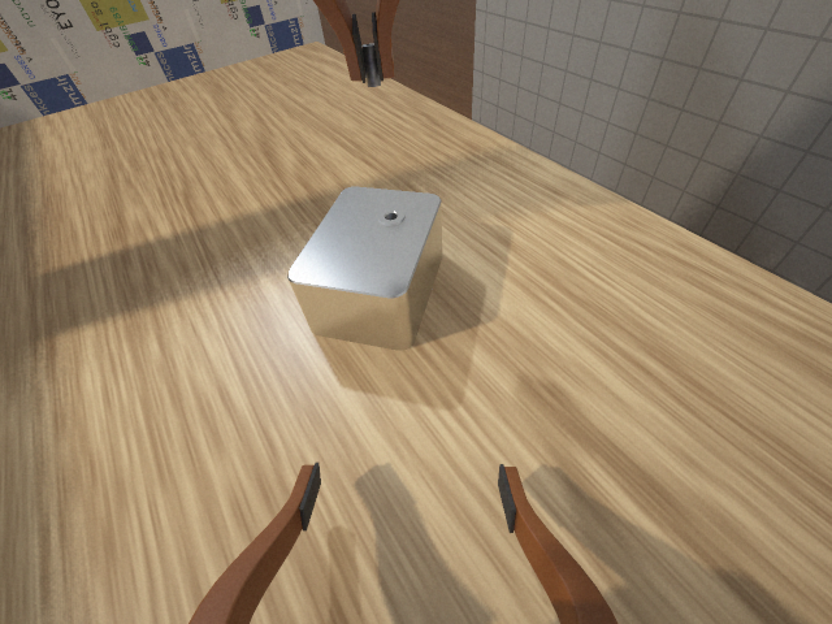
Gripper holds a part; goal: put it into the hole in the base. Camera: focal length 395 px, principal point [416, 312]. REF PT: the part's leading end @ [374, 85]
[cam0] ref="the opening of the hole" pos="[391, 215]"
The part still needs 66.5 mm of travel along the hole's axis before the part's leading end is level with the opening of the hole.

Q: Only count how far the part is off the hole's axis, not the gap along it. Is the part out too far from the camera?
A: Yes

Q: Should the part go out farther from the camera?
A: No

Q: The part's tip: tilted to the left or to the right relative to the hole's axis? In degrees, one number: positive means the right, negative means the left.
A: -1
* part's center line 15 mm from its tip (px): [369, 47]
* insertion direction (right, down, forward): [0.07, 0.64, 0.76]
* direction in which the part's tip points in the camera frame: [0.06, 0.76, 0.64]
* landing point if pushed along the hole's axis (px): [390, 206]
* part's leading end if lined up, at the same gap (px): [374, 93]
